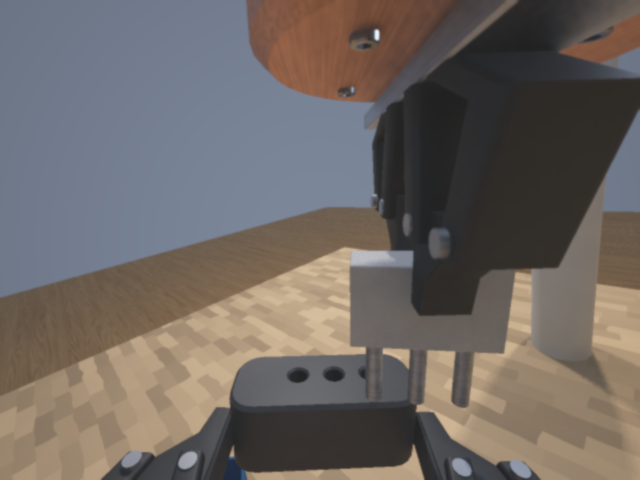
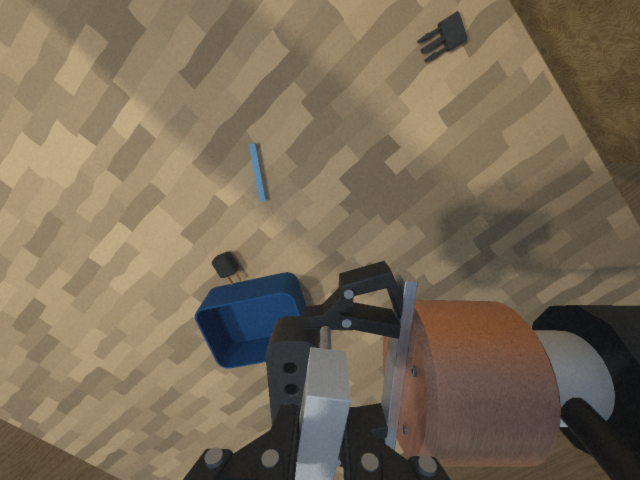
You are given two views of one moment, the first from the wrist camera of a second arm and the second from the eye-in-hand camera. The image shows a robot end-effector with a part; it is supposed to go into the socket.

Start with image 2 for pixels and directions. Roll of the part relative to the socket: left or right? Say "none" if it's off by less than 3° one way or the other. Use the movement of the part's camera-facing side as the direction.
Right

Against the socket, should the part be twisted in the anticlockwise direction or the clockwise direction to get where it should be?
anticlockwise

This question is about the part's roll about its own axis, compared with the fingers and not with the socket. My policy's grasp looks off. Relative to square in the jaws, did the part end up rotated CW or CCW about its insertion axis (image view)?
CW

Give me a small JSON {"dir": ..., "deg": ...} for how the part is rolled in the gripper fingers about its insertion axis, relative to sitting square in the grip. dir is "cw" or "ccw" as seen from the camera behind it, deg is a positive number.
{"dir": "cw", "deg": 7}

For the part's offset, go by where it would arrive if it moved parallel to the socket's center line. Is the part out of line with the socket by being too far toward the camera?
Yes

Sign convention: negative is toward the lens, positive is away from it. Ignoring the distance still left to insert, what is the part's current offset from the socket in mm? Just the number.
-24

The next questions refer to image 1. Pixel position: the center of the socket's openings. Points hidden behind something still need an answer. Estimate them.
(333, 373)

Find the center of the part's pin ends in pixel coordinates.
(415, 398)

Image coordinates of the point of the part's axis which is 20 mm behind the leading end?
(419, 337)

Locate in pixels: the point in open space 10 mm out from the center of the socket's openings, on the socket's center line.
(334, 347)

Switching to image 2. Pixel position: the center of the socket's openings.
(291, 390)

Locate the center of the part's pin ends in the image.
(321, 353)

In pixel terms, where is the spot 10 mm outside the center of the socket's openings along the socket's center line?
(289, 407)

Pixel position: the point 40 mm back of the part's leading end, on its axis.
(320, 438)

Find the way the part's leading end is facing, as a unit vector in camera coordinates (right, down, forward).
[0.02, -0.30, 0.95]

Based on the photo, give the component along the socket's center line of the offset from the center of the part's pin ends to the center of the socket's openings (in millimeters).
3 mm

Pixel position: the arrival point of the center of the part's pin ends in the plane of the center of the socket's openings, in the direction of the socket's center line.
(321, 349)

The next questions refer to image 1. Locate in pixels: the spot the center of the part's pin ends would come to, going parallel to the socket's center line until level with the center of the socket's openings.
(415, 406)
